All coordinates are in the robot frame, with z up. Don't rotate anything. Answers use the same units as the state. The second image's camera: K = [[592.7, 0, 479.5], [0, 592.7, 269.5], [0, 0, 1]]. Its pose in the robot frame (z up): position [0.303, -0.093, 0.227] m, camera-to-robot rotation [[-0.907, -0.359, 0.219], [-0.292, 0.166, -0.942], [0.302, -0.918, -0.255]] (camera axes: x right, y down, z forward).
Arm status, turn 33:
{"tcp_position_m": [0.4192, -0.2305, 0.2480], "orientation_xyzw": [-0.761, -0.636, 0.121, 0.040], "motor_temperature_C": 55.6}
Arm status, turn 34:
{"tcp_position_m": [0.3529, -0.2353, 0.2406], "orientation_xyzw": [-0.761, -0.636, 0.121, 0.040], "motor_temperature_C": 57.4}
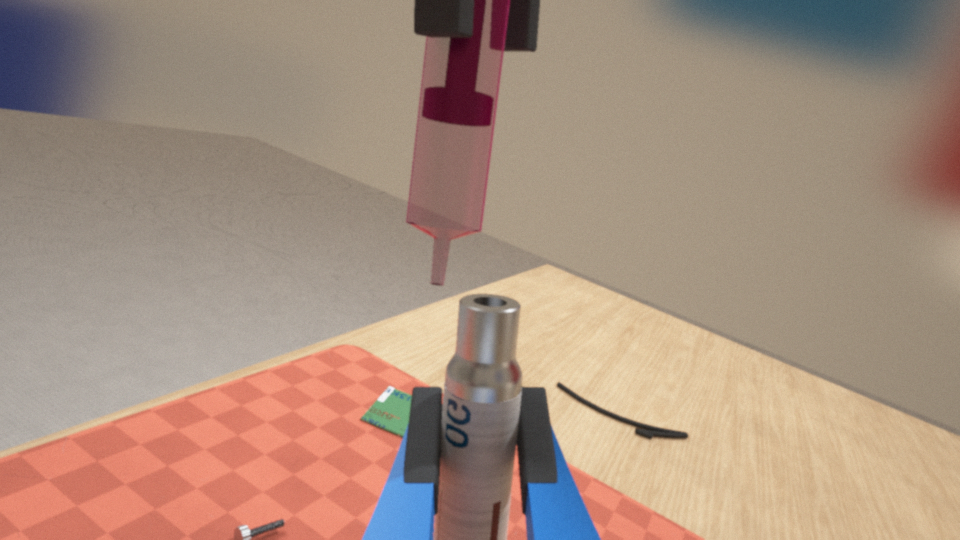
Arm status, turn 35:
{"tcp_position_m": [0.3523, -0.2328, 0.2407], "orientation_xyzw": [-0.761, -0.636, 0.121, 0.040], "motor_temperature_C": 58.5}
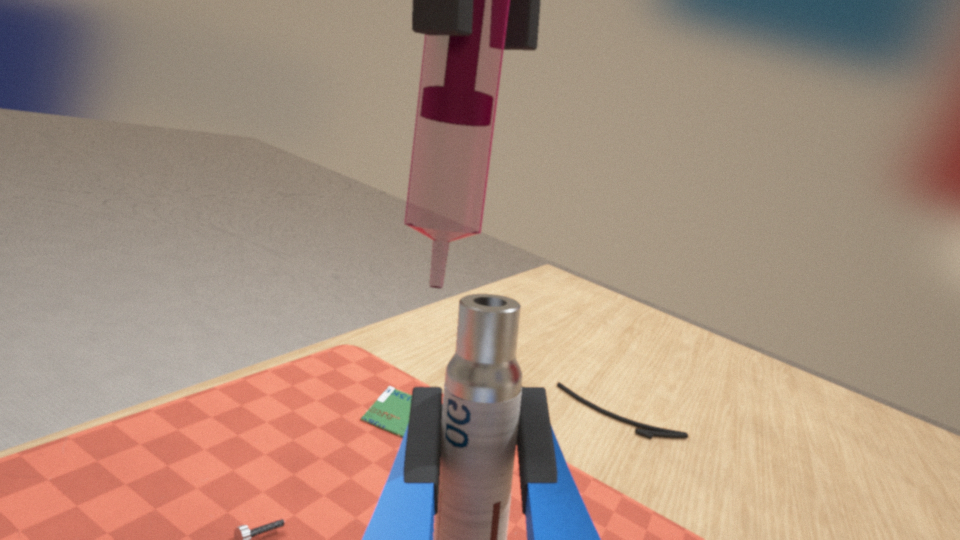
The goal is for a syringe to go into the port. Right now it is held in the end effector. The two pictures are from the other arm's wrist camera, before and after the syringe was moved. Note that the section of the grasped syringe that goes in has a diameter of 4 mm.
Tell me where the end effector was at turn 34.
[0.3529, -0.2353, 0.2406]
